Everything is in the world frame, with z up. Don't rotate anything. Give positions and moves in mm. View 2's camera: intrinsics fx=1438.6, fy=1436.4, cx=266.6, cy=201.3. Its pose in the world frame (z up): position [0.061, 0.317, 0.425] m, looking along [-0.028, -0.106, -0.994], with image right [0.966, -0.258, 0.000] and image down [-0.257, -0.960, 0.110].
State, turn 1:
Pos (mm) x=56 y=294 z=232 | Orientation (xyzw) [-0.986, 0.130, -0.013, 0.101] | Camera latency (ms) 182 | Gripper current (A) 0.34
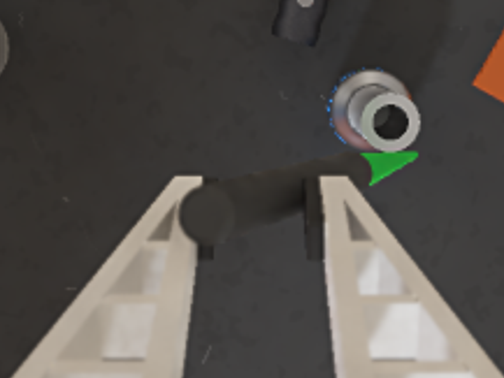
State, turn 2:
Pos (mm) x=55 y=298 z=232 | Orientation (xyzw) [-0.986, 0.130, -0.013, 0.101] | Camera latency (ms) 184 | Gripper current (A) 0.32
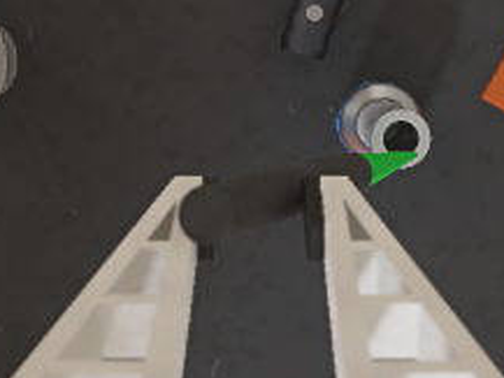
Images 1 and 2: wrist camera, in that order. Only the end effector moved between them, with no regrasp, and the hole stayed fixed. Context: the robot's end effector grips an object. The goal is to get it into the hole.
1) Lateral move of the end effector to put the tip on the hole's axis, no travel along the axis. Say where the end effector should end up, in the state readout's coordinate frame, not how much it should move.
x=55 y=299 z=232

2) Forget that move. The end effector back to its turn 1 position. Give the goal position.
x=56 y=294 z=232

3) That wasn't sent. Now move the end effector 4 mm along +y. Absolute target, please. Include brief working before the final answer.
Now at x=55 y=298 z=232
Move by x=0 y=4 z=0
x: 55 + 0 = 55
y: 298 + 4 = 302
z: 232 + 0 = 232
So: x=55 y=302 z=232
